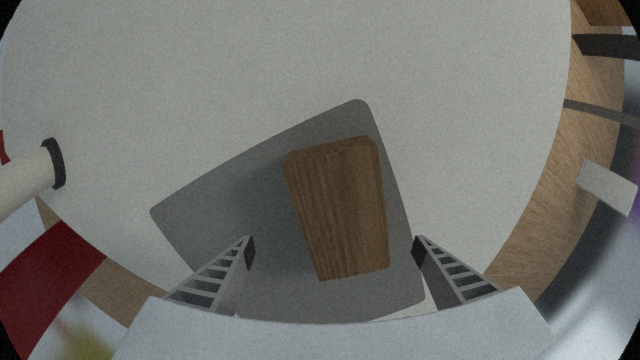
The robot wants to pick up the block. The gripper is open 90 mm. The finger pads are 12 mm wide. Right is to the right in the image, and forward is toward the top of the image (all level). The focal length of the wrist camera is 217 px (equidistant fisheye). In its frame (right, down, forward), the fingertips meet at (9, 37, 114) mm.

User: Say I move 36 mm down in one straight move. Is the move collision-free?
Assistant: Yes

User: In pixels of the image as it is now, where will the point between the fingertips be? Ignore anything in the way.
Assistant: (332, 214)

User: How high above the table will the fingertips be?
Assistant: 40 mm

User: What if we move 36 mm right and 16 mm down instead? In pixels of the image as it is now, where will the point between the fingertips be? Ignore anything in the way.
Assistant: (390, 228)

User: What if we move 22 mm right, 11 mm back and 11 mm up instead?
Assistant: (375, 273)

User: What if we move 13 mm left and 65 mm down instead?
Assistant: (314, 195)

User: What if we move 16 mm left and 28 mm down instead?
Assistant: (308, 220)
